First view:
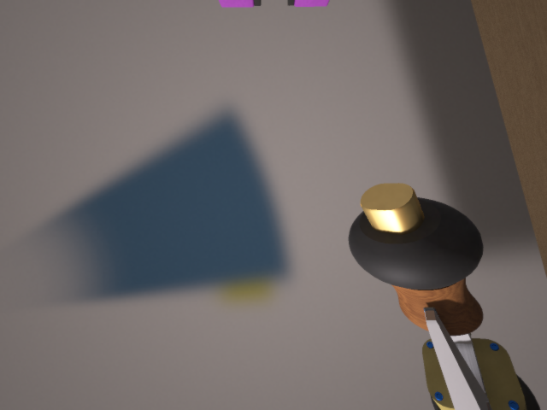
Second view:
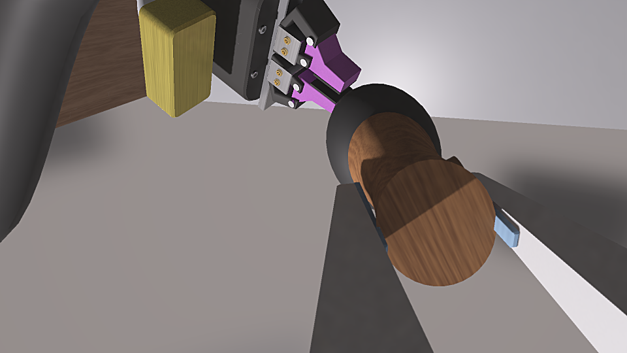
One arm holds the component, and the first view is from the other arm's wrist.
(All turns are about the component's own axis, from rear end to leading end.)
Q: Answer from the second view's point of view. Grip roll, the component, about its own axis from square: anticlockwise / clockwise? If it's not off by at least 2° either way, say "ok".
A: anticlockwise

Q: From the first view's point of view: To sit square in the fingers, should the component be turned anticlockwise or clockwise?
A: anticlockwise

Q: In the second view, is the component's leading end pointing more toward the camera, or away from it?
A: away

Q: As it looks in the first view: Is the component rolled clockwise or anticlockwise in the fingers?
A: clockwise
